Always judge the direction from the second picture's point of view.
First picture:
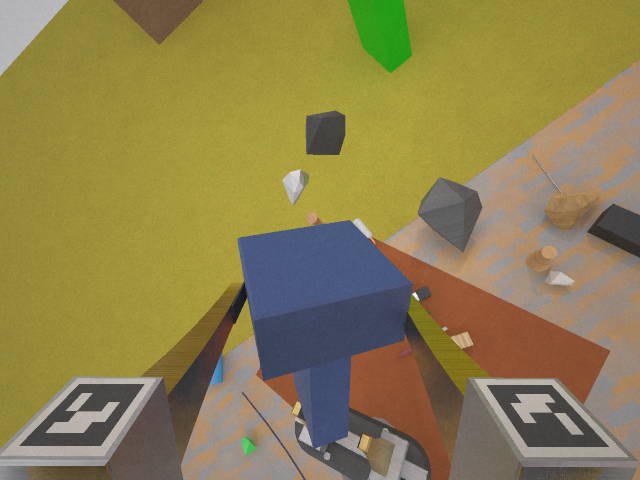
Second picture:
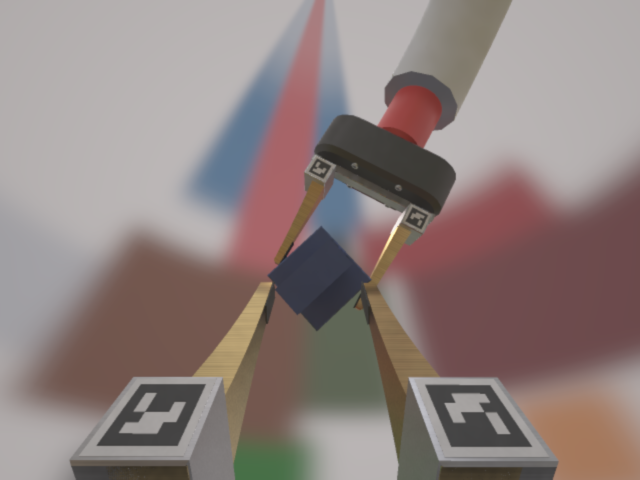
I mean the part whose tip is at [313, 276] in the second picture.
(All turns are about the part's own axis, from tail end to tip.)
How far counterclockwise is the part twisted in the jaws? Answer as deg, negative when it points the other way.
-18
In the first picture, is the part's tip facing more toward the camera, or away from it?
Away
